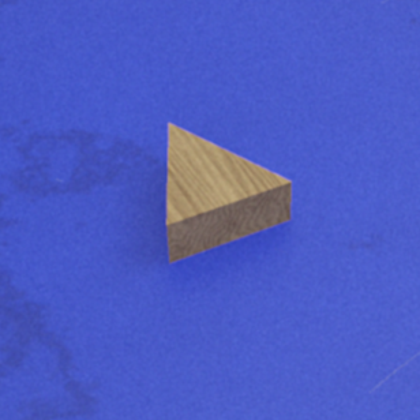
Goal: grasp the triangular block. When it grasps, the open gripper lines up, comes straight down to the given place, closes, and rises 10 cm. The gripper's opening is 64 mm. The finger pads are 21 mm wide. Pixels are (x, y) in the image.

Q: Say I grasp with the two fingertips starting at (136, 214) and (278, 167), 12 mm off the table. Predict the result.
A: It's held firmly, and lifts cleanly.
